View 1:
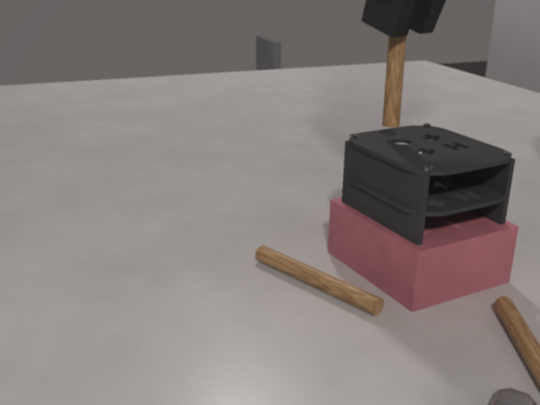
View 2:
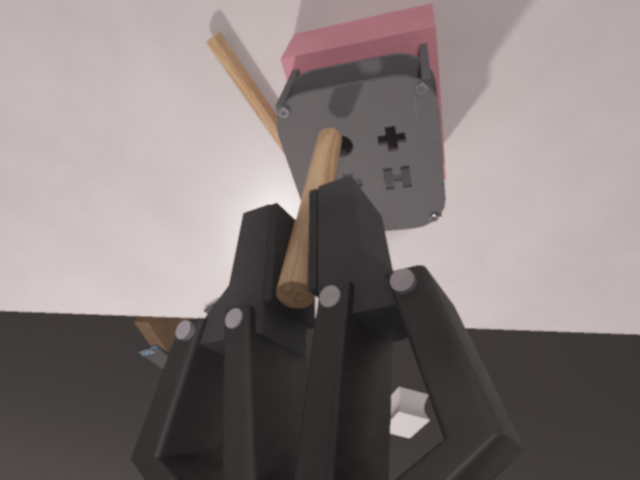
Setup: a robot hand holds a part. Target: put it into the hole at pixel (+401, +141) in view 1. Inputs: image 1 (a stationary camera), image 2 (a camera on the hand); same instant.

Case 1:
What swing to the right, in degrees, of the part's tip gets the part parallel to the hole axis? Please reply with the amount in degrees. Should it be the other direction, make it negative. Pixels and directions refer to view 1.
-1

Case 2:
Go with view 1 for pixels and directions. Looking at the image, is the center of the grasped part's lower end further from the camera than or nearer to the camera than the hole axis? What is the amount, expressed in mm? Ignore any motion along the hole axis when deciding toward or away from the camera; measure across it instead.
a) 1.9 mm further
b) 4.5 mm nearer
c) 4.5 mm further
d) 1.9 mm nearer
c

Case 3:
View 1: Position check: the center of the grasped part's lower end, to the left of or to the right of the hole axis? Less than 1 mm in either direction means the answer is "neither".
left

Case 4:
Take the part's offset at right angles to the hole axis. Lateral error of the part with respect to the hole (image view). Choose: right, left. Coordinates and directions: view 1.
Left

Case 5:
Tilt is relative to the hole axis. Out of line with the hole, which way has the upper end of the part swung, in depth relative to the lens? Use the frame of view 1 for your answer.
Away from the lens

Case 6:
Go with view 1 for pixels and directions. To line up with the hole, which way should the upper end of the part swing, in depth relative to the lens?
Toward the lens
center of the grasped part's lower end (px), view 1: (390, 125)
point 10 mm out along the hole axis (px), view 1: (403, 122)
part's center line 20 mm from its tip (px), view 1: (393, 85)
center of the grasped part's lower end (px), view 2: (329, 139)
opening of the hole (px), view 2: (340, 146)
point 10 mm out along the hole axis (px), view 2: (338, 161)
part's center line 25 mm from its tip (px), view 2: (321, 175)
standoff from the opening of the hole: 6.6 mm
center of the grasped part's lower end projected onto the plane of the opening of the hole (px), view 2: (331, 129)
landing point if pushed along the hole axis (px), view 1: (389, 138)
